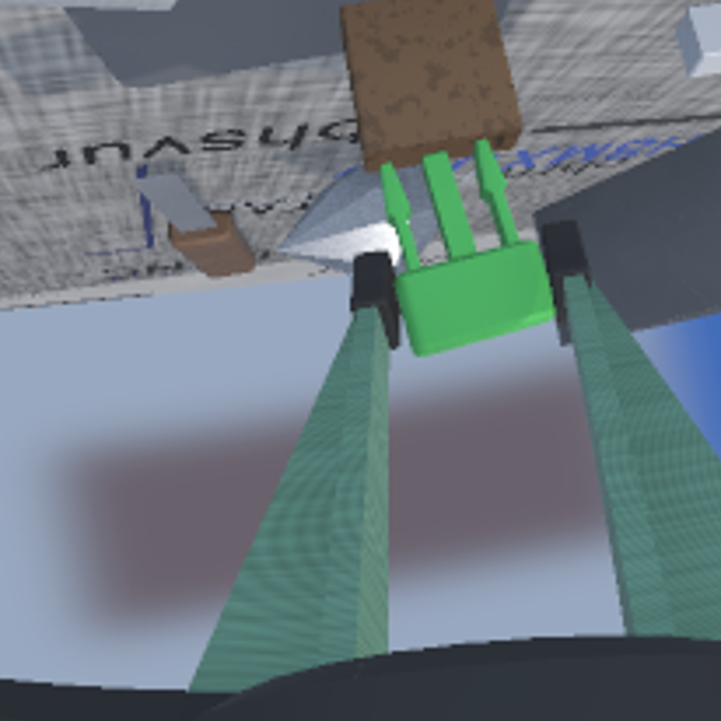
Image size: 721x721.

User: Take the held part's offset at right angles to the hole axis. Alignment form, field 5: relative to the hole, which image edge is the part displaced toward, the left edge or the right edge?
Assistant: Left edge
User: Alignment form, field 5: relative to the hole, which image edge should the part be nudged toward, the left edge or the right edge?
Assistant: Right edge
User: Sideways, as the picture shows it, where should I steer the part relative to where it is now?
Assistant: Further right
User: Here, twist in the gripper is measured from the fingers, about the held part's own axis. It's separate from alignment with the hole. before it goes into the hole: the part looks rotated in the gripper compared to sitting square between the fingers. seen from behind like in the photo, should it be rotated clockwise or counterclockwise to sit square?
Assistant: counterclockwise
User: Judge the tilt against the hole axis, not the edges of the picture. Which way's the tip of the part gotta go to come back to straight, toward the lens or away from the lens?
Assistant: Toward
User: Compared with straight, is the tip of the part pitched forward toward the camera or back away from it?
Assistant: The tip is pitched back away from the camera.
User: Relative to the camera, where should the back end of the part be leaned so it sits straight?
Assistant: Away from the camera
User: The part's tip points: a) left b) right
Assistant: a
